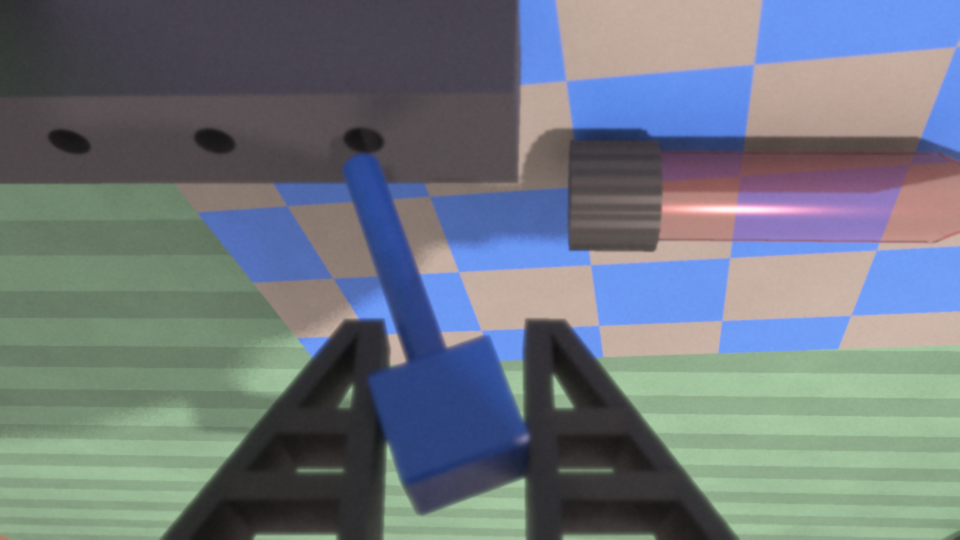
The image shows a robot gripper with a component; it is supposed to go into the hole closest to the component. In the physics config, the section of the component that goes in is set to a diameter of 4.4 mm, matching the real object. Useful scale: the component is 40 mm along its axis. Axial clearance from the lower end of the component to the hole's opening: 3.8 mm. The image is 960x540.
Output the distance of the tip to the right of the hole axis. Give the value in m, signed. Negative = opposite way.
-0.0002

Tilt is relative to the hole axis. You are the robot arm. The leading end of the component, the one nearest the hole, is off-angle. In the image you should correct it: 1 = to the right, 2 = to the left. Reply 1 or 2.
1

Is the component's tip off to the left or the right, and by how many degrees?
The left, 21.5°

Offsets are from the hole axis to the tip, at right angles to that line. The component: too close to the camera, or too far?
Too close
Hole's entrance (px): (363, 140)
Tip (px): (359, 162)
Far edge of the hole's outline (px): (362, 152)
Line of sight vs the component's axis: 52.9°
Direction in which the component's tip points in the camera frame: [-0.33, -0.82, 0.47]
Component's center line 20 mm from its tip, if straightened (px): (338, 312)
